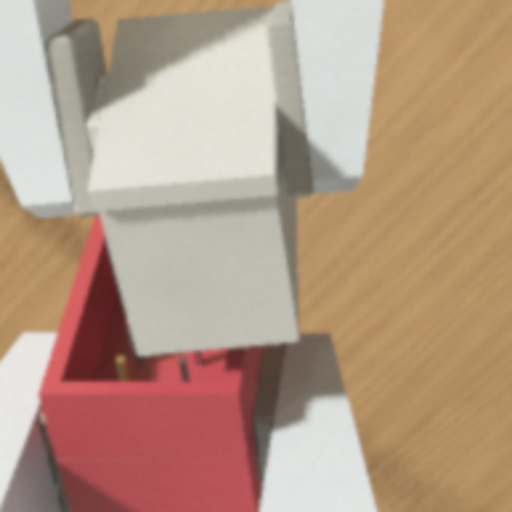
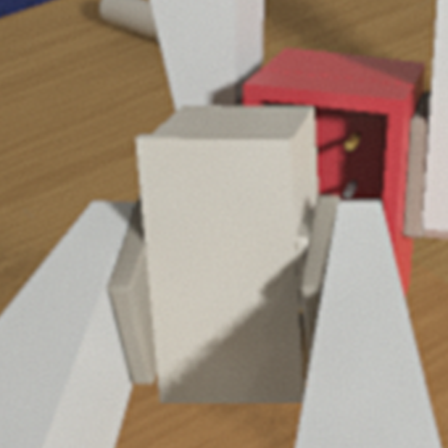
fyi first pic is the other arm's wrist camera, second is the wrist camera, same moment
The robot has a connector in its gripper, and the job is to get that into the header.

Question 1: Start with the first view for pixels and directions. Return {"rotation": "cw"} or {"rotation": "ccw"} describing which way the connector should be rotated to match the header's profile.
{"rotation": "cw"}
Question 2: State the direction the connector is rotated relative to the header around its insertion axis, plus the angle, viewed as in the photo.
counterclockwise, 5.3°
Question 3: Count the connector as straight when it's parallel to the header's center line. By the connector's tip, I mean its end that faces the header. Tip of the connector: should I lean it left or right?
Left.
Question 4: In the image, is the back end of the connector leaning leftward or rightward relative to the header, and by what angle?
Leftward, 2.3°
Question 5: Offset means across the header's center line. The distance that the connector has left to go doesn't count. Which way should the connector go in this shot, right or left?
It should go left.
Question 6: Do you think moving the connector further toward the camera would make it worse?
Yes
